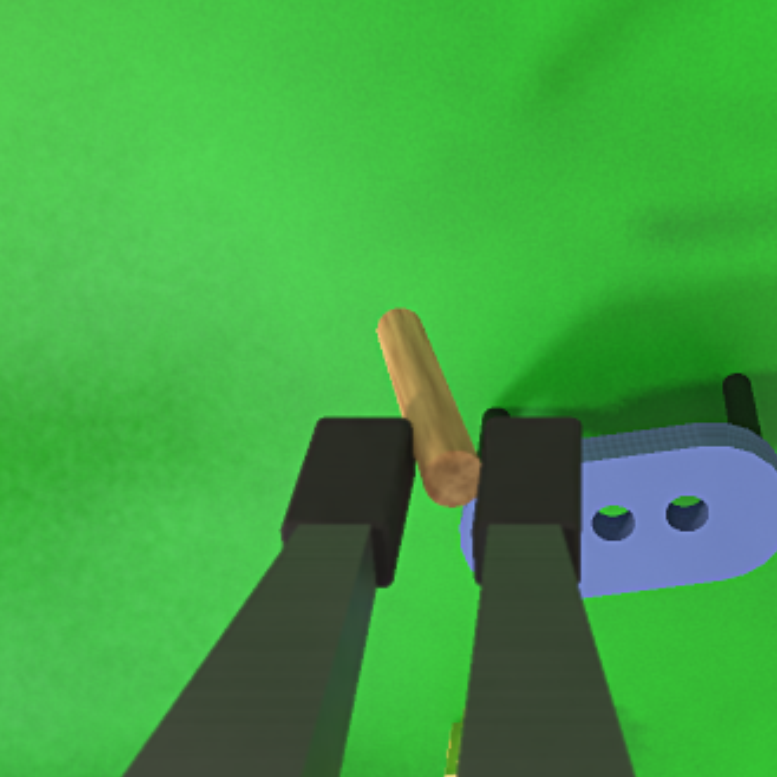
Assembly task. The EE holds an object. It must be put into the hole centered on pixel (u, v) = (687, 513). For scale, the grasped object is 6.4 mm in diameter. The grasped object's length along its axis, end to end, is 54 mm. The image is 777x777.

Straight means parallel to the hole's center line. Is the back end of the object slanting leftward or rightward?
It slants rightward.
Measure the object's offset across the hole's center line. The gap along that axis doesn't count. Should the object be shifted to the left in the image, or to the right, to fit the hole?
It should be shifted to the right.
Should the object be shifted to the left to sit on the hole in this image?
No
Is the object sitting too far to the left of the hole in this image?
Yes
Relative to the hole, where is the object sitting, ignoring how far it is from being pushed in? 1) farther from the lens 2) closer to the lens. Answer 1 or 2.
2
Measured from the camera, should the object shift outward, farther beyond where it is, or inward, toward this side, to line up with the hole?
Outward
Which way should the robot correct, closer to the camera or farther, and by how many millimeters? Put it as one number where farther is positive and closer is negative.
+33.2 mm
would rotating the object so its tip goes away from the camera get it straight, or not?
no
